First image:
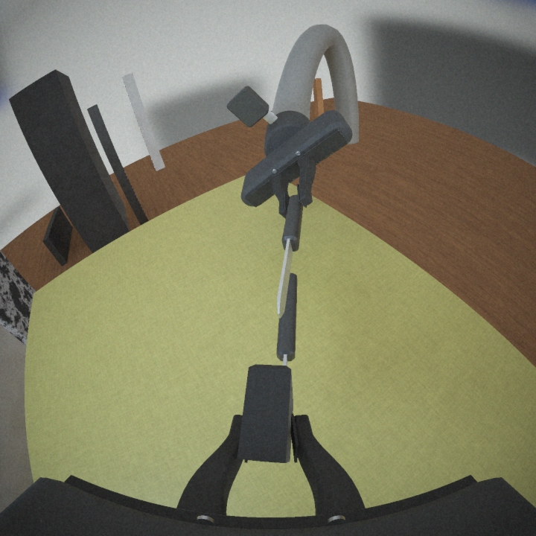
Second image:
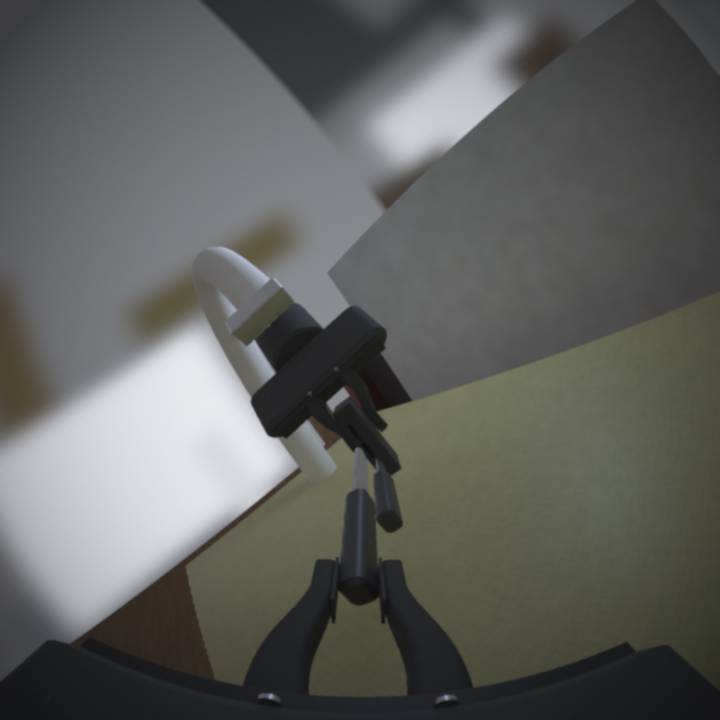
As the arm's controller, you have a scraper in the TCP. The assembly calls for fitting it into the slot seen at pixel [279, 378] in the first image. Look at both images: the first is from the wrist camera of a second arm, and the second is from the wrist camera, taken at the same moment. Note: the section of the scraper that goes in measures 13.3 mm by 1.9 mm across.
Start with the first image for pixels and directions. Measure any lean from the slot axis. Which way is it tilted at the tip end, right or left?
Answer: left
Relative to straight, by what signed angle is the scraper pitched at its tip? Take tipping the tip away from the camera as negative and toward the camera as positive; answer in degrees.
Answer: +4°
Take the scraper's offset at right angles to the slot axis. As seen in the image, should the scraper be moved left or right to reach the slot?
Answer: Right
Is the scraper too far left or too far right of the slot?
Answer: left
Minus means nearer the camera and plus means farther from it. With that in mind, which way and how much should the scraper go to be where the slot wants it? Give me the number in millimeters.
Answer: -6.0 mm
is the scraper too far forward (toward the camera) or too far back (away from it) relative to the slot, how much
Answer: too far back, 6.0 mm
